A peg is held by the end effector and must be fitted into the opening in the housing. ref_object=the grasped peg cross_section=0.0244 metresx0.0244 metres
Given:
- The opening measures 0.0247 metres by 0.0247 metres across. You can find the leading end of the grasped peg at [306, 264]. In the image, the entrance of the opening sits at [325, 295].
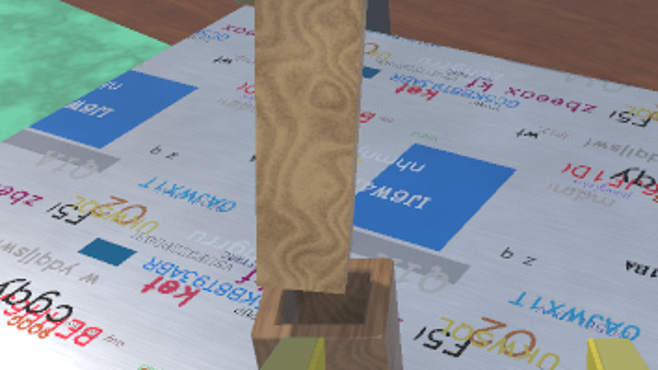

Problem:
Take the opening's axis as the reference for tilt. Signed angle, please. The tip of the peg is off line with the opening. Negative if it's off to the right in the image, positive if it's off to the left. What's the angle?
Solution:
8°
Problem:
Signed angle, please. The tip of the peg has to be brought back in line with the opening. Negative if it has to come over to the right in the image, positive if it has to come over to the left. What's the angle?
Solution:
-8°
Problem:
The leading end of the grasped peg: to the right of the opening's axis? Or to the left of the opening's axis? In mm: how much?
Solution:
Left, 4.2 mm
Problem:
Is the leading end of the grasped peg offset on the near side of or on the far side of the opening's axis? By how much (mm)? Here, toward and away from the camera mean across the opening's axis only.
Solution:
Far side, 1.4 mm
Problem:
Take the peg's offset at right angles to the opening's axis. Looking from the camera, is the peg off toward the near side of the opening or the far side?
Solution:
Far side
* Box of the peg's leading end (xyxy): [256, 236, 351, 294]
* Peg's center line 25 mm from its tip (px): [308, 191]
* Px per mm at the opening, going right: 3.4
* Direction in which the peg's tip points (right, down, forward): [-0.13, 0.79, 0.60]
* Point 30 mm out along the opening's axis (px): [313, 211]
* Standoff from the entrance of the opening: 11.2 mm
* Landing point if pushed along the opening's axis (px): [310, 295]
